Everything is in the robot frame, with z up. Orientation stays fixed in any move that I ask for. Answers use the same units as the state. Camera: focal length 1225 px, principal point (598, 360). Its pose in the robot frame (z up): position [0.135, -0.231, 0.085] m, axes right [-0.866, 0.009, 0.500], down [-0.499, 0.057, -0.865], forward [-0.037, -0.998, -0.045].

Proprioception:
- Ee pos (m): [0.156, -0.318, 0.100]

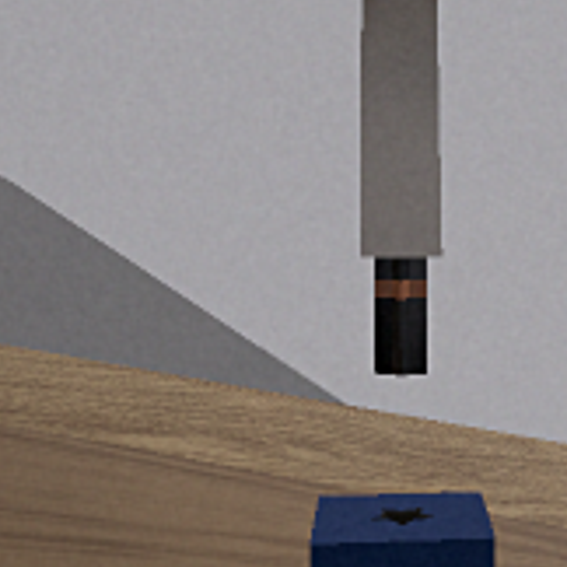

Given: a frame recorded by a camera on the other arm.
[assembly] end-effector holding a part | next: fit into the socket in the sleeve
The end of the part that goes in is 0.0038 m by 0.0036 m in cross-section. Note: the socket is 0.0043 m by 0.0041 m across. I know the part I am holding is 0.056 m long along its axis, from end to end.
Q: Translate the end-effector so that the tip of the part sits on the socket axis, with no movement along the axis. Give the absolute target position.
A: [0.156, -0.318, 0.100]
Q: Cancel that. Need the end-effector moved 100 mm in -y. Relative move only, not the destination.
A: [0.000, -0.100, 0.000]
